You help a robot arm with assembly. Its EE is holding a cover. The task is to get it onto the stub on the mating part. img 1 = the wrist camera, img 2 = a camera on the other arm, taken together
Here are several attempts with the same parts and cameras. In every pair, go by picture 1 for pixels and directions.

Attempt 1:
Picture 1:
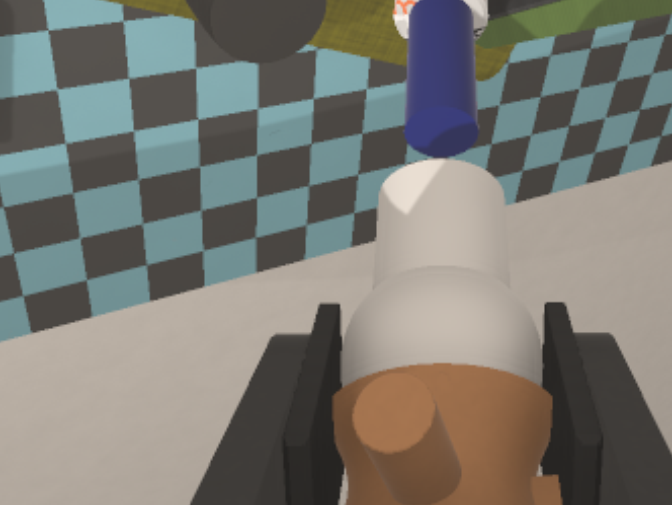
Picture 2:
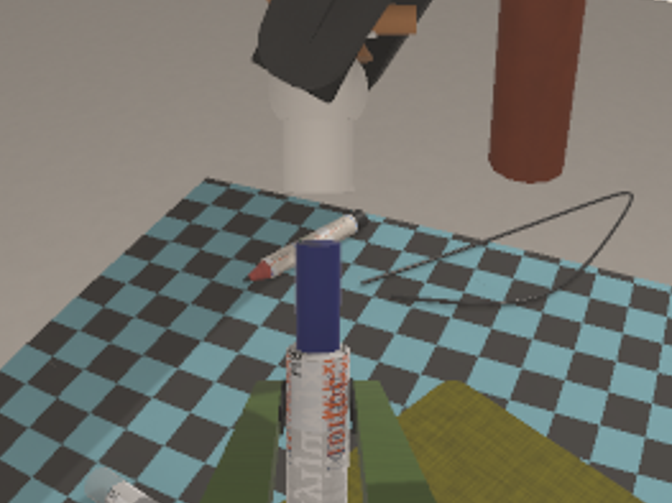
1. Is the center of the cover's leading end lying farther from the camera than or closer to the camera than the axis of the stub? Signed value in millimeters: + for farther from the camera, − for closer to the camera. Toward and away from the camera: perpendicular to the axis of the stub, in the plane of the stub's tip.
0
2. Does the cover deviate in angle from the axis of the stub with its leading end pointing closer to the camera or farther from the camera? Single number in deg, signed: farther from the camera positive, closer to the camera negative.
0
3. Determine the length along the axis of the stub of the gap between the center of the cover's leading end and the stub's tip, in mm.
10 mm

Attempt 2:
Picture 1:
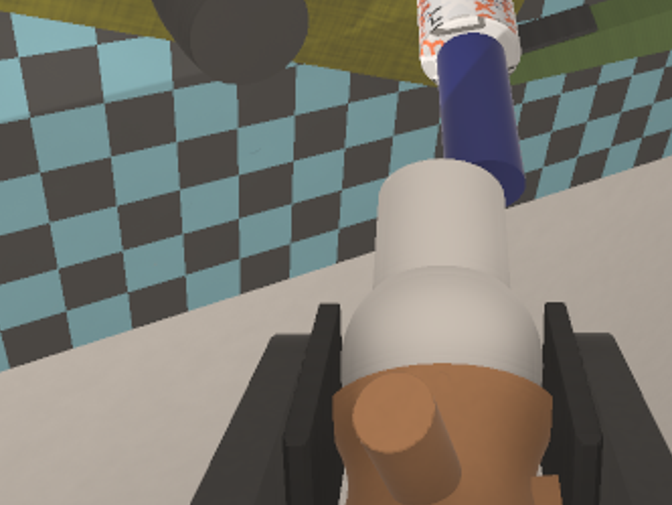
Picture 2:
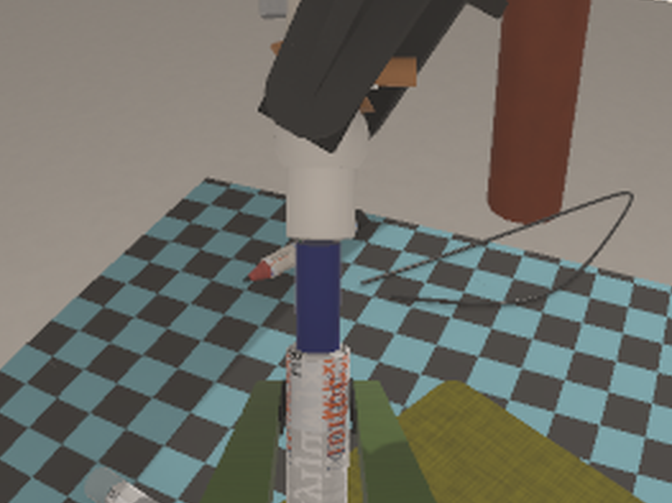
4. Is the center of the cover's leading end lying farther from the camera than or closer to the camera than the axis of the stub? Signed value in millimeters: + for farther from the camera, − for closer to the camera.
1
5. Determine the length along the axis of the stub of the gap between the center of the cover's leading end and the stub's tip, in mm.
0 mm

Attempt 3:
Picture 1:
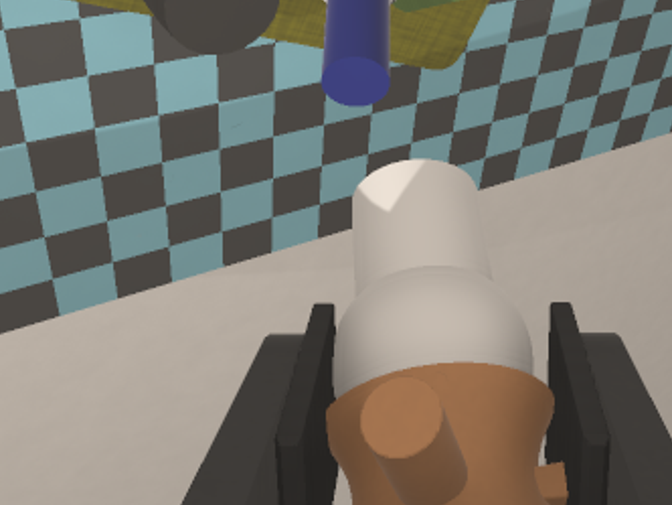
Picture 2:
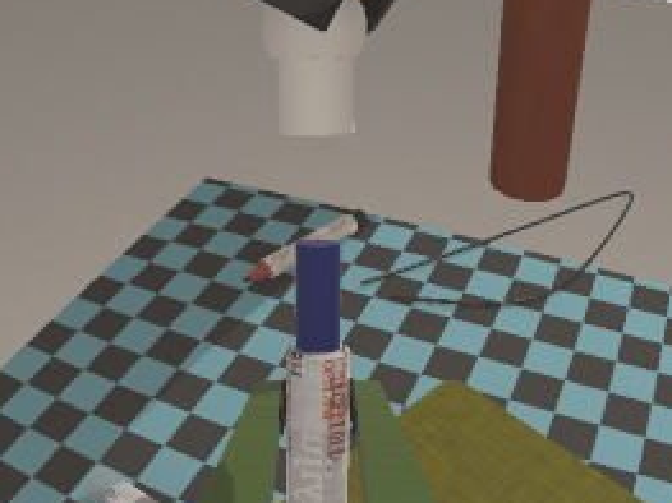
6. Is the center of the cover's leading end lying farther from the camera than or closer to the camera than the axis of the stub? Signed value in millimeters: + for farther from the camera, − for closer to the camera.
-2
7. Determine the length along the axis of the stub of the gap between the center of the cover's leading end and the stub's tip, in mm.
21 mm

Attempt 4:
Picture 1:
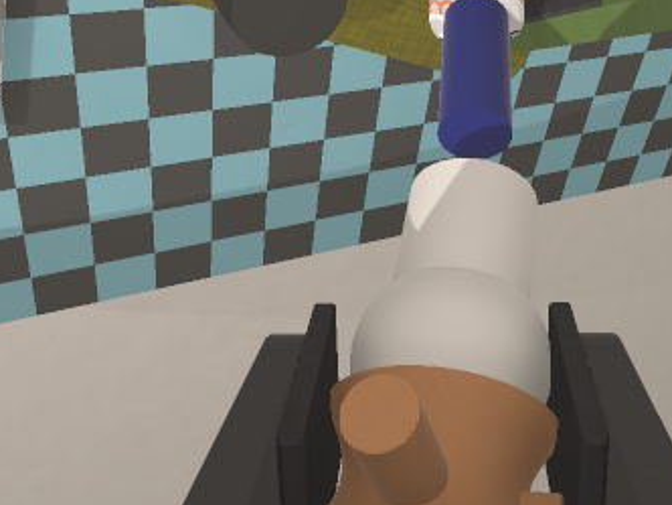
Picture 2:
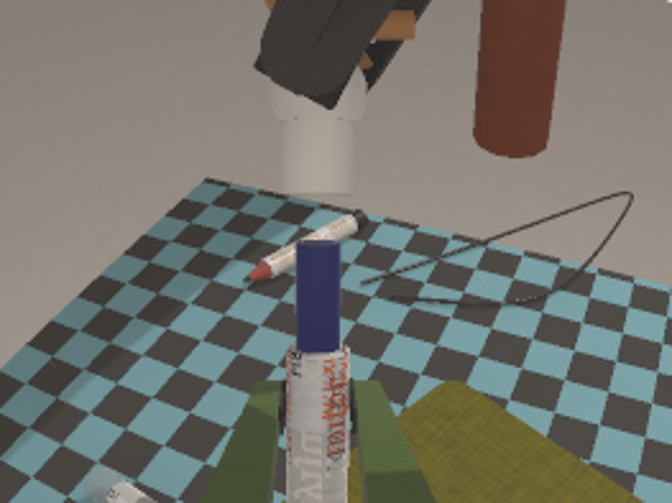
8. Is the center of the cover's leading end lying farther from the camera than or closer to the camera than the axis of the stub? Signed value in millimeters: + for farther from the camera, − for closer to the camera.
0
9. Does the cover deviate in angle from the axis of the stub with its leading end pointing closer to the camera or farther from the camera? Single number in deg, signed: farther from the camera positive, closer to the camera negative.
-1
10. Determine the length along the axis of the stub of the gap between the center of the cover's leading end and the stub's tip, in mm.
9 mm

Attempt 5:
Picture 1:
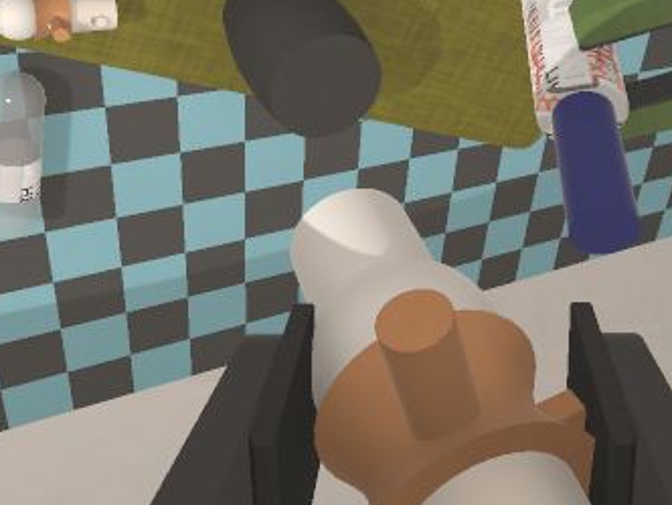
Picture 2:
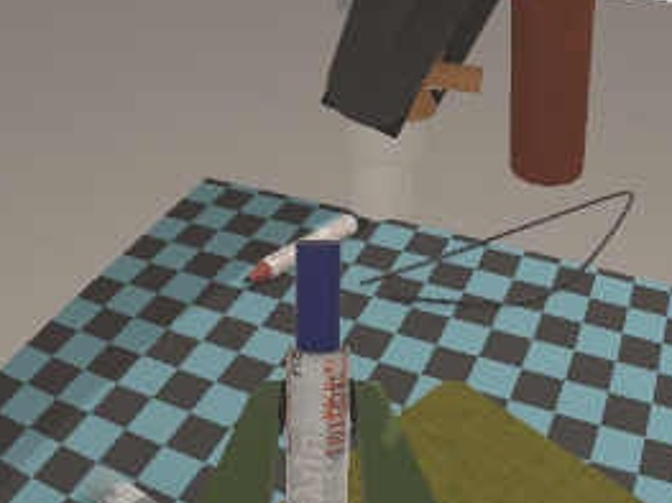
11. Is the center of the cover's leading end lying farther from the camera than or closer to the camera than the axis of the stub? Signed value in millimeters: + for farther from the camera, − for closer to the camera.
-6
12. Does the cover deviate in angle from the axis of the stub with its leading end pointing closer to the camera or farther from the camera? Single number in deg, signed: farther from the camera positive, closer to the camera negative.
10
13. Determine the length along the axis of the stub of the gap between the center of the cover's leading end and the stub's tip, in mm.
5 mm
